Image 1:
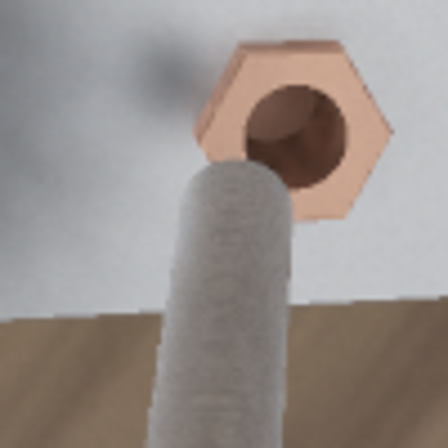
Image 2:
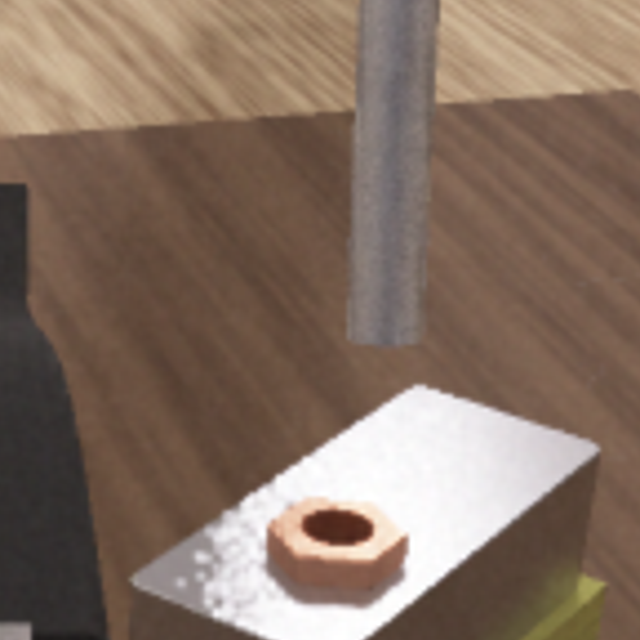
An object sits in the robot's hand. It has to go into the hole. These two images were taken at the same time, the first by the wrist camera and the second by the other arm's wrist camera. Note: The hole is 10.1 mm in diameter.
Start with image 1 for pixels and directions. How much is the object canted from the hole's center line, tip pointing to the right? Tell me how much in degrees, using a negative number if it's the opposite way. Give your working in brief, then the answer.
Tip at (236, 212)
30 mm back along its center line: (221, 370)
If it were straight, that would be at (283, 311)
The difference has a component of 61.8 px to the left
At about 12.93 px/mm, that's 61.8 / 12.93 = 4.8 mm
Its rear end leans asin(4.8 / 30) = 9° that way, so its tip points to the right
Final answer: 9

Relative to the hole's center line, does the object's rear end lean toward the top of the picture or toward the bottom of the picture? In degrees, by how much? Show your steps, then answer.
Tip at (236, 212)
30 mm back along its center line: (221, 370)
If it were straight, that would be at (283, 311)
The difference has a component of 58.1 px toward the bottom of the picture
At about 12.51 px/mm, that's 58.1 / 12.51 = 4.6 mm
Its rear end leans asin(4.6 / 30) = 9° that way, so its tip points toward the top of the picture
Final answer: 9° down

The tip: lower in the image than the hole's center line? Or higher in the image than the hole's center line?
lower

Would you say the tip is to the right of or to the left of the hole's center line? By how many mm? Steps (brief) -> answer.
Tip at (236, 212), hole at (295, 137)
Gap along the axis ≈ 24.0 mm
Pushed straight in, it lands at (207, 148)
Its miss has a component of 88.8 px to the left
Scale that way ≈ 10.36 px/mm
Offset = 88.8 / 10.36 = 8.6 mm
Final answer: 8.6 mm left

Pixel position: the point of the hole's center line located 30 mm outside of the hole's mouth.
(344, 217)

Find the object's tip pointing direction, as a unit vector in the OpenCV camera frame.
[0.00, -0.56, 0.83]

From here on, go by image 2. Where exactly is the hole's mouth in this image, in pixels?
(338, 527)

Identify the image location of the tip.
(384, 338)

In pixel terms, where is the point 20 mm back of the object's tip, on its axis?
(391, 180)

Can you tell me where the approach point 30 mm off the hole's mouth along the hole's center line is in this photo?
(358, 317)

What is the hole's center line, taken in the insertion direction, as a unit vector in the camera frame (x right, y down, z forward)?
[-0.02, 0.84, 0.55]

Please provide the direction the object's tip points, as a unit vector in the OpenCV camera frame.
[0.01, 0.94, 0.35]

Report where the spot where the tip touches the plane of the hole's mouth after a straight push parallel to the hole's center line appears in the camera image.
(367, 501)

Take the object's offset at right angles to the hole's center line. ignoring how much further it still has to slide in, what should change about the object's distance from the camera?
make it closer

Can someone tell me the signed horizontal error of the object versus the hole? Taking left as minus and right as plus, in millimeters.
+3.6 mm

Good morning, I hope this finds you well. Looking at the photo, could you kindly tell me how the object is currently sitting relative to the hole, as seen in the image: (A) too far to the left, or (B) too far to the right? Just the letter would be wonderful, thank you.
B
